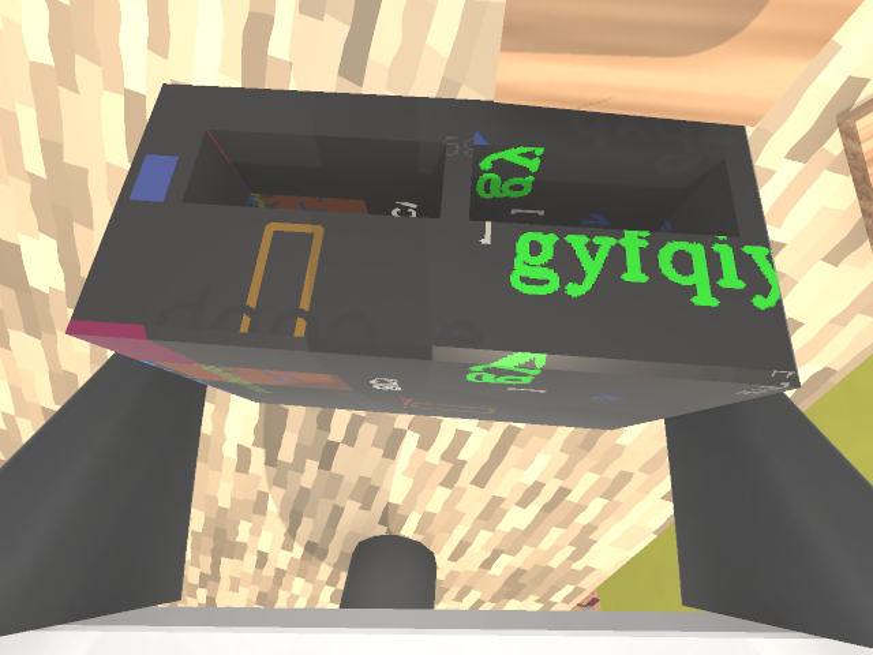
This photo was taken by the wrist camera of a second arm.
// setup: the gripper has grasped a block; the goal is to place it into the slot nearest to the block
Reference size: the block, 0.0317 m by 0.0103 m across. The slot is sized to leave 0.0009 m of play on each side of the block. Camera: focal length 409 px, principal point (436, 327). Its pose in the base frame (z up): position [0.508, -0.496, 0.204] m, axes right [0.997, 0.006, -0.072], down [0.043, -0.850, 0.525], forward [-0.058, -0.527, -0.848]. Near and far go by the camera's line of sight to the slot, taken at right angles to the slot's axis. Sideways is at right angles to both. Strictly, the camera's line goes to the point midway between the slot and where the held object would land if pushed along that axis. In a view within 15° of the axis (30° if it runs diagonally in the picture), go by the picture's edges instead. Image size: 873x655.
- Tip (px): (620, 85)
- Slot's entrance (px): (600, 188)
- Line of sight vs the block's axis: 53.6 degrees
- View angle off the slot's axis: 42.1 degrees
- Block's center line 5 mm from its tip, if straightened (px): (638, 48)
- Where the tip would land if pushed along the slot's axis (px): (606, 114)
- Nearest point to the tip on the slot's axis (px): (614, 163)
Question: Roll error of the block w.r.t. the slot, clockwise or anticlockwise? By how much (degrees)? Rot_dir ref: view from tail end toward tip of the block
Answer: Clockwise, 4.4 degrees
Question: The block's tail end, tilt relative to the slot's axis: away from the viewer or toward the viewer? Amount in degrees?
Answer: Away, 0.9 degrees
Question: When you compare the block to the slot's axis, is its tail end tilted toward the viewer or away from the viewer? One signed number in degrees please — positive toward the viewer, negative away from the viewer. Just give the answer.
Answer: -0.9
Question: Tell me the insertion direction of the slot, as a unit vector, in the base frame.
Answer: [-0.03, -0.78, -0.63]
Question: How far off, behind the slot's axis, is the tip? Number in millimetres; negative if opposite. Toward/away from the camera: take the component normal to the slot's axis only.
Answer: 12.0
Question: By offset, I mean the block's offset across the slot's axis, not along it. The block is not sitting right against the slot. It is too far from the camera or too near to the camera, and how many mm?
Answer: Too far from the camera, by 12.0 mm.
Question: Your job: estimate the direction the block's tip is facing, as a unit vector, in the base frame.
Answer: [-0.02, -0.79, -0.61]
